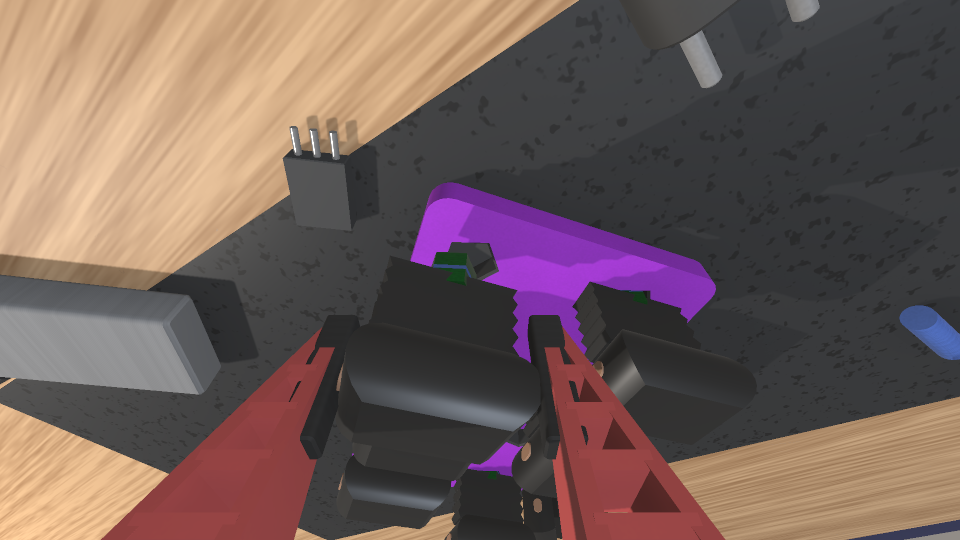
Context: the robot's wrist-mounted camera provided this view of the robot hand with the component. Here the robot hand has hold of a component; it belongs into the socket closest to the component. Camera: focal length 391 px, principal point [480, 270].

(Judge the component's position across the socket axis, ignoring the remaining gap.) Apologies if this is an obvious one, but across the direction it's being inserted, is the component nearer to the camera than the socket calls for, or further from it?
nearer
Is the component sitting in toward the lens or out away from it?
in
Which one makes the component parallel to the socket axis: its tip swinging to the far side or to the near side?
far side
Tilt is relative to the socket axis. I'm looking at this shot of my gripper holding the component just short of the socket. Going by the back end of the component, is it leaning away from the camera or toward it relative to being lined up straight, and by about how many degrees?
Away from the camera, 6°
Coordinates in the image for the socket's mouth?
[470, 263]
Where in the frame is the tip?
[452, 266]
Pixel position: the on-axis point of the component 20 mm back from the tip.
[444, 322]
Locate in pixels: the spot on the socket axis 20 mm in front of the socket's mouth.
[467, 308]
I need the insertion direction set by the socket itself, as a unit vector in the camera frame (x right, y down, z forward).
[0.01, -0.63, 0.78]
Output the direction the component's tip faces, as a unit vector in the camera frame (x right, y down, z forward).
[0.05, -0.71, 0.71]
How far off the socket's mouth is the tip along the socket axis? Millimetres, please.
7.8 mm
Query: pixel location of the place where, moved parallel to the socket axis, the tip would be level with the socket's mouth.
[454, 250]
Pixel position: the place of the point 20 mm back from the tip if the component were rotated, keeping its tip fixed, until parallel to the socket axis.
[447, 317]
